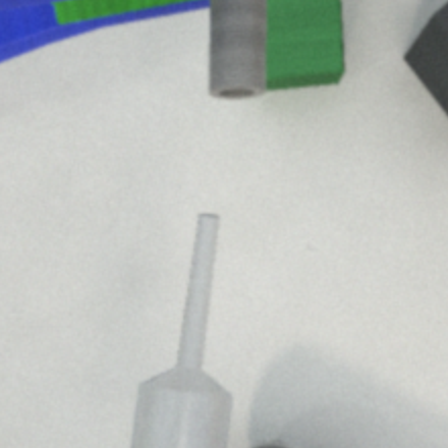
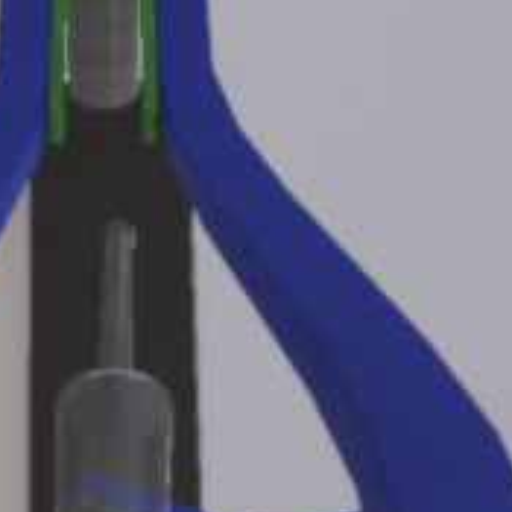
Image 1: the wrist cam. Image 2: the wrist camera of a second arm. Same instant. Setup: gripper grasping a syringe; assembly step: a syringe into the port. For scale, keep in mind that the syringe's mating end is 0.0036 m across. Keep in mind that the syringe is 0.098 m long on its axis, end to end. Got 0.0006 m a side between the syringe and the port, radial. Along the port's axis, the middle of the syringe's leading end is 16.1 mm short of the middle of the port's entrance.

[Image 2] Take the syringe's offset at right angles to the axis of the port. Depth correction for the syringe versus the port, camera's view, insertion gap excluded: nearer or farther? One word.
farther
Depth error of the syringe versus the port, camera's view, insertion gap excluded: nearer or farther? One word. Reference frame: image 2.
nearer
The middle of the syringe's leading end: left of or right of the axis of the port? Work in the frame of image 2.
right
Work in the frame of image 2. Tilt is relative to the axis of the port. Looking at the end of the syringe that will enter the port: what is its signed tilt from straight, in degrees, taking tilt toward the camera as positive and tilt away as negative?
-7°
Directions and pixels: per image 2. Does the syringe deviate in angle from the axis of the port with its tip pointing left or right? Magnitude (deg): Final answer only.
right, 1 degree
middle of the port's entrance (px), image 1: (236, 93)
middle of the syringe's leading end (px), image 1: (209, 215)
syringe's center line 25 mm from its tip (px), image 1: (184, 399)
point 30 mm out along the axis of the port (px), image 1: (233, 320)
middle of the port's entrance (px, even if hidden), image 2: (103, 88)
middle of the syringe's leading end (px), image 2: (119, 227)
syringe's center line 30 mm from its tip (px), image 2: (113, 449)
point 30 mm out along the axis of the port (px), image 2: (103, 303)
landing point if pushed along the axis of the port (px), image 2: (120, 107)
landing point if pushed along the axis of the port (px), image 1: (211, 90)
